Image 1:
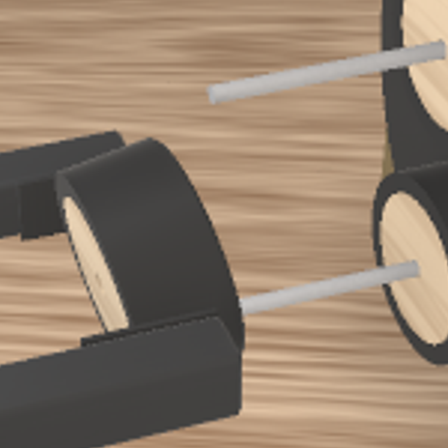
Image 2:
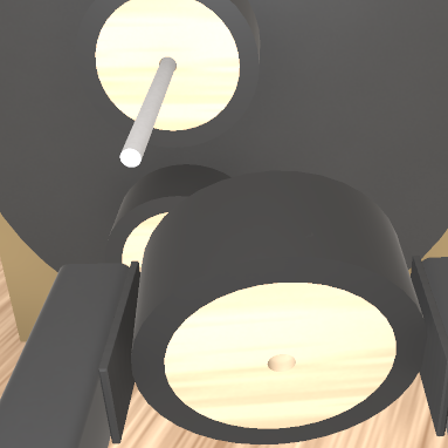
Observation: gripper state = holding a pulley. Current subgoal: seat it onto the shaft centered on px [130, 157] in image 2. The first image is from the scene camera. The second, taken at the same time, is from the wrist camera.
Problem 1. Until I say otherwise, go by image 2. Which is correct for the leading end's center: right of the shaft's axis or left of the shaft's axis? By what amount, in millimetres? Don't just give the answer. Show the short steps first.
Leading end at [272, 270], shaft at [130, 157]
Gap along the axis ≈ 11.4 mm
Pushed straight on, it lands at [272, 231]
Its miss has a component of 151.5 px right
Scale that way ≈ 5.91 px/mm
Offset = 151.5 / 5.91 = 25.6 mm
=> right, 25.6 mm

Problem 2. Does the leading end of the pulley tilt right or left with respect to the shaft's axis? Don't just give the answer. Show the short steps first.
Leading end at [272, 270]
10 mm back along its center line: [277, 318]
If it were straight, that would be at [272, 310]
The difference has a component of 6.5 px right
At about 6.68 px/mm, that's 6.5 / 6.68 = 1.0 mm
Its back end leans asin(1.0 / 10) = 6° that way, so its leading end points left
=> left

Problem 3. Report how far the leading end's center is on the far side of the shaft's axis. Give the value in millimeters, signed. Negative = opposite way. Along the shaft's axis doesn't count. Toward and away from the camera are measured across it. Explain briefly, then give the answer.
Image 2: leading end at [272, 270], shaft at [130, 157]
Image 1: leading end at [194, 246], shaft at [211, 94]
Let g be the gap along the axis, d the offset away from image 2's camera, and s the offset to the right in image 2
s ≈ 25.6 mm
In image 2 it looks 8.5 mm out along the axis: 0.49 g + 0.85 d - 0.2 s = 8.5
In image 1 it looks 7.9 mm out along the axis: 0.96 g + 0.22 d - 0.2 s = 7.9
Solving: g = 11.4 mm, d = 9.5 mm
=> 9.5

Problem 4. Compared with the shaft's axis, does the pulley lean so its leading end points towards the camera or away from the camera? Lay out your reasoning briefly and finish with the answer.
Leading end at [272, 270]
10 mm back along its center line: [277, 318]
If it were straight, that would be at [272, 310]
The difference has a component of 7.7 px away from the camera
At about 5.35 px/mm, that's 7.7 / 5.35 = 1.4 mm
Its back end leans asin(1.4 / 10) = 8° that way, so its leading end points towards the camera
=> towards
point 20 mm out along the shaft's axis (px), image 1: [107, 114]
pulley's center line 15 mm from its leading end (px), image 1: [115, 277]
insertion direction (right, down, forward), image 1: [0.97, -0.18, 0.18]
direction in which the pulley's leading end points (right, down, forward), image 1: [0.93, -0.35, 0.14]
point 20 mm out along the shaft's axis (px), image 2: [104, 223]
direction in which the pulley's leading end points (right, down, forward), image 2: [-0.09, -0.61, 0.79]
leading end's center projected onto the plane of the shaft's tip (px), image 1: [256, 232]

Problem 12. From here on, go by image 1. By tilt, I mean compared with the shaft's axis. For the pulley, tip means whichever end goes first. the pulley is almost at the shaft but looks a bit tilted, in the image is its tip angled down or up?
its tip is angled up.

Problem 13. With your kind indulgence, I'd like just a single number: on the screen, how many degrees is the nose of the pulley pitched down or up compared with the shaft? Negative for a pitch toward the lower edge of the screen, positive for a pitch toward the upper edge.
+10°
